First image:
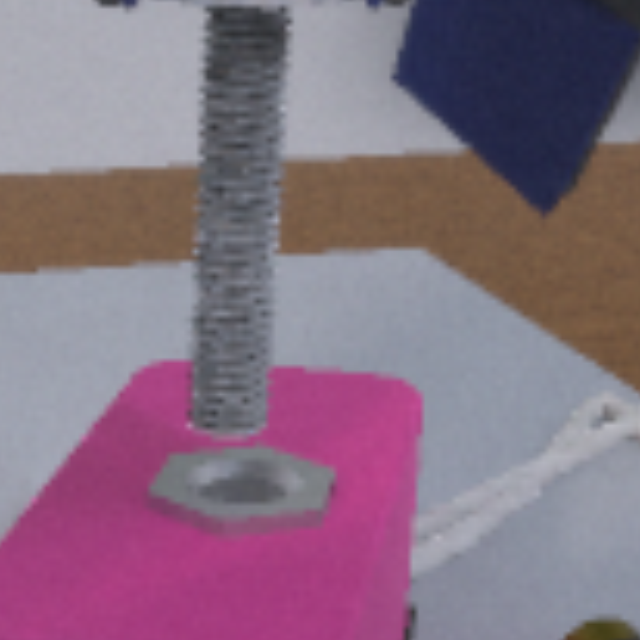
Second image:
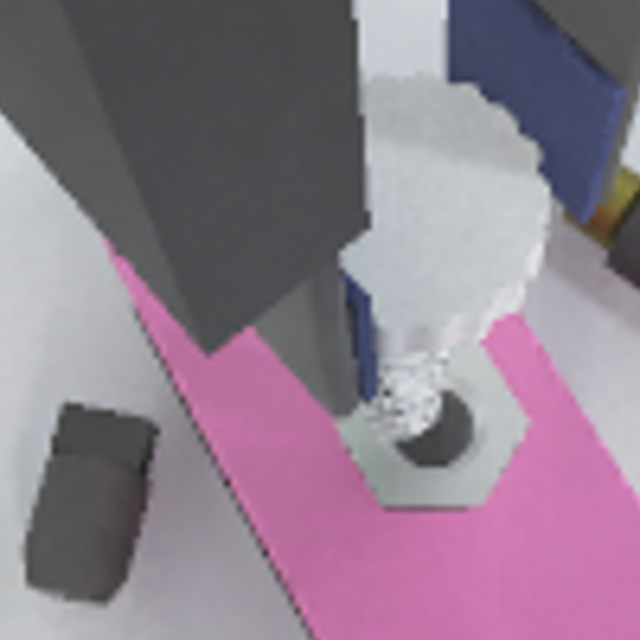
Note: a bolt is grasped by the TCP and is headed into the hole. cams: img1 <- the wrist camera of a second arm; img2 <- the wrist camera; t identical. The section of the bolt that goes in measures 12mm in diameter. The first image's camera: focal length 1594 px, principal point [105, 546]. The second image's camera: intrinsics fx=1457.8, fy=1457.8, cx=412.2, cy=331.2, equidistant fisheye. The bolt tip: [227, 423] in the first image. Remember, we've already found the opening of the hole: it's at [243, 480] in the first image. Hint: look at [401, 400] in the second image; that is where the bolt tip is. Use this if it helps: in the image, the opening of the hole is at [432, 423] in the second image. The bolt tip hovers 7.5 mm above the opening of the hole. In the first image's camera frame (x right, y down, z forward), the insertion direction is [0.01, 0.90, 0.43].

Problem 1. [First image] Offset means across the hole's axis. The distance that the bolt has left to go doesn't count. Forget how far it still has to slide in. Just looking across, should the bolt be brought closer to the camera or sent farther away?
closer

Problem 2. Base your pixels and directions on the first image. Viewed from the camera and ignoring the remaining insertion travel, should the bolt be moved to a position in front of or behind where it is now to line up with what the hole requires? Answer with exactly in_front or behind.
in_front

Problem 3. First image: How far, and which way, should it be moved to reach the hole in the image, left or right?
2.5 mm right

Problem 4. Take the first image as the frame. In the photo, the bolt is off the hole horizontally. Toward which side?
The left side

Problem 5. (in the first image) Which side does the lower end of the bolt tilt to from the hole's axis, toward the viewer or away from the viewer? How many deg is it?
2° away

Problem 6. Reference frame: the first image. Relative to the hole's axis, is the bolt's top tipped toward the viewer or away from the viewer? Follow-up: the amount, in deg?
2° toward
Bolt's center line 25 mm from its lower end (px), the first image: [235, 258]
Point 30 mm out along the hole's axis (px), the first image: [249, 281]
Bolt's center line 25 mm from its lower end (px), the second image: [403, 342]
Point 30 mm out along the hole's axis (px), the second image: [429, 355]
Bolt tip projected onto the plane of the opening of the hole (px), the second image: [402, 415]
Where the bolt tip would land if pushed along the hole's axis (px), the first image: [226, 470]

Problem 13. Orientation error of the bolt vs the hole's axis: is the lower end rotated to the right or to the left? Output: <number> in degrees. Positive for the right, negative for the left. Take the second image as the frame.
-2

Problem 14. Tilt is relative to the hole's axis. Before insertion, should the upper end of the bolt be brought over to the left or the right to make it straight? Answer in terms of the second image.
left
